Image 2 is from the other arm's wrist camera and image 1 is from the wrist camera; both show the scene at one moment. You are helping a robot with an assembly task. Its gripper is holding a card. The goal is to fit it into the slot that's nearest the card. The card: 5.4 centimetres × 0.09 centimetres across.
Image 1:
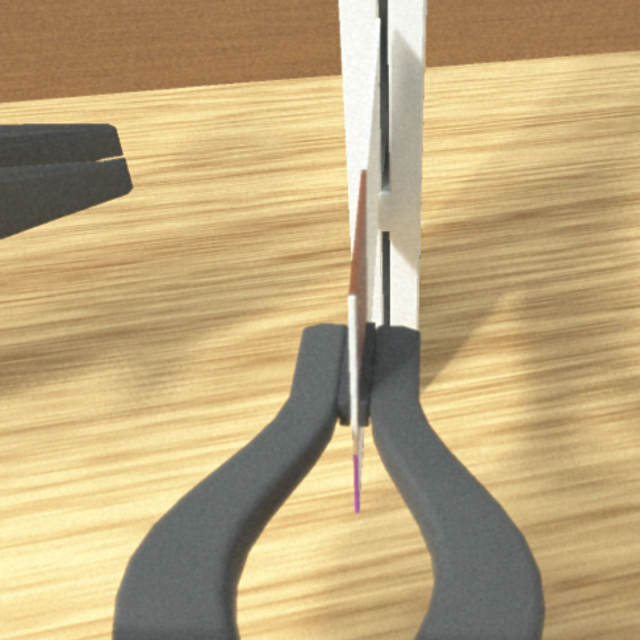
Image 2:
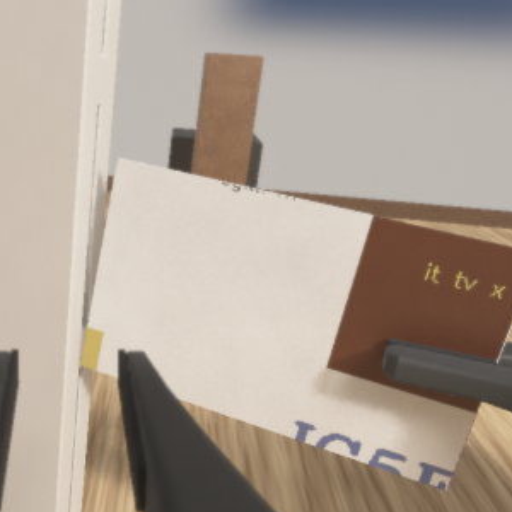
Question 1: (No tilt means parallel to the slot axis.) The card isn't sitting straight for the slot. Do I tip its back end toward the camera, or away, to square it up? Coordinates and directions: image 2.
Toward
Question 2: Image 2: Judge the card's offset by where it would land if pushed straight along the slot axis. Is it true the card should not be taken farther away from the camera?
Yes
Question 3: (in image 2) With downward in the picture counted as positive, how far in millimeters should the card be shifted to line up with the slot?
-10.2 mm
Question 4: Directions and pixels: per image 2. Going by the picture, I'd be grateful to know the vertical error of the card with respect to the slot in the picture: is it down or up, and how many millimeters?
Down, 10.2 mm
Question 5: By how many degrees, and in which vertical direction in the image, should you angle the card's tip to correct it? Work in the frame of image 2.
5° down
